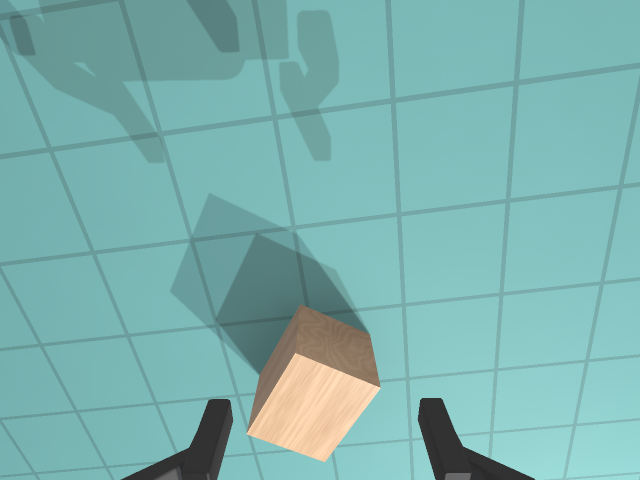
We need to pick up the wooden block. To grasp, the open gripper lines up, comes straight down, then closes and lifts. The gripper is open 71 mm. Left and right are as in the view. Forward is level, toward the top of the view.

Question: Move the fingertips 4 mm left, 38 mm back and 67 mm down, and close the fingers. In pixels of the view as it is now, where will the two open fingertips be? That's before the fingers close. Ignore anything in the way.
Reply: (257, 364) and (375, 363)

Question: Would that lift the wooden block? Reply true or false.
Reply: true
